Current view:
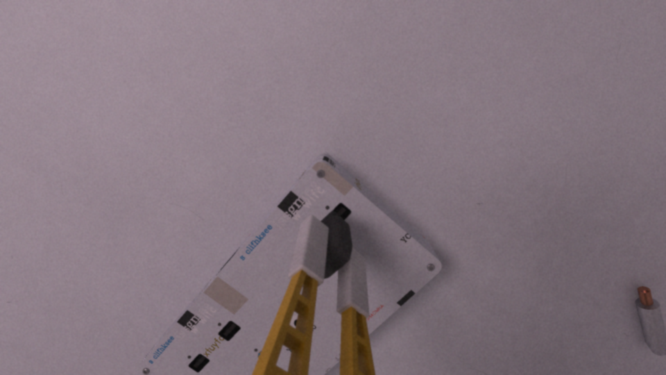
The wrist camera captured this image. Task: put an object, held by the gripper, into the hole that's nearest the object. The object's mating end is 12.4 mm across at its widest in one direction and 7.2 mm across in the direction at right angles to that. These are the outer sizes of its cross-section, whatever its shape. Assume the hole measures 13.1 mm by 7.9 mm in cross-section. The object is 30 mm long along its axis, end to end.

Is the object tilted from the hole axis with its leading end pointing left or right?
left
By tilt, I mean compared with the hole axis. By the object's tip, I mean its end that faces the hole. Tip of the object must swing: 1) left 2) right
2
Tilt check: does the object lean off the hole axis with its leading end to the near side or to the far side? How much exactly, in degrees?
near side, 7°
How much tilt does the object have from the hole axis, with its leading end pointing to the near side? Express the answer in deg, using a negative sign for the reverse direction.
7
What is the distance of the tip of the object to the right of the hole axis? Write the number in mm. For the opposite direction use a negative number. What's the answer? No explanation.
-4
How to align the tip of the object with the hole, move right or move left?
right
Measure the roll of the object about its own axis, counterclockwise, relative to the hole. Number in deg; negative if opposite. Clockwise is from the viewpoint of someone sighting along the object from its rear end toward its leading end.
-3
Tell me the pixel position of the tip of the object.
[328, 222]
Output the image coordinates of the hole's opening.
[337, 216]
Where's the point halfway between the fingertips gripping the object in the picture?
[333, 241]
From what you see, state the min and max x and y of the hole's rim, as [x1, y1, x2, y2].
[323, 201, 352, 230]
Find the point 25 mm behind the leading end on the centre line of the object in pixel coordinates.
[329, 255]
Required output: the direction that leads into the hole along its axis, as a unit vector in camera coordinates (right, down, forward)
[0.04, -0.27, 0.96]
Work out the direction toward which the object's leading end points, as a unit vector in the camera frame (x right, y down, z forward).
[-0.02, -0.40, 0.92]
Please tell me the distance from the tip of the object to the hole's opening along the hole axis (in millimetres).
9 mm
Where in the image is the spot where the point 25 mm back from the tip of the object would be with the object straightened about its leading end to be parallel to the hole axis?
[325, 247]
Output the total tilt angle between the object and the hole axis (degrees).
9°
